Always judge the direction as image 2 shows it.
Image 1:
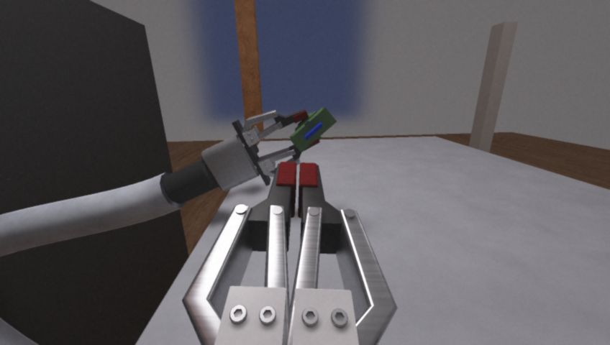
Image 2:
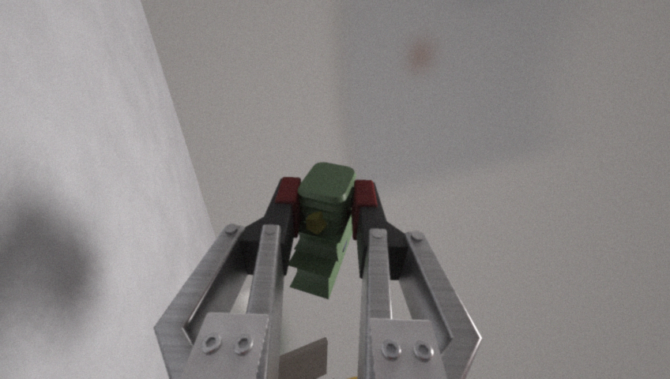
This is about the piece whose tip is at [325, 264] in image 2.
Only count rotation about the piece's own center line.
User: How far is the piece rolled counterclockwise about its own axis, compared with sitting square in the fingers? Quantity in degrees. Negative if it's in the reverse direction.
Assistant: -16.6

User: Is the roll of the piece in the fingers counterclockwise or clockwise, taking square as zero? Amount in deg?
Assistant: Clockwise, 16.6 deg

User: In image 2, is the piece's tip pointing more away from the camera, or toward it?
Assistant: Away
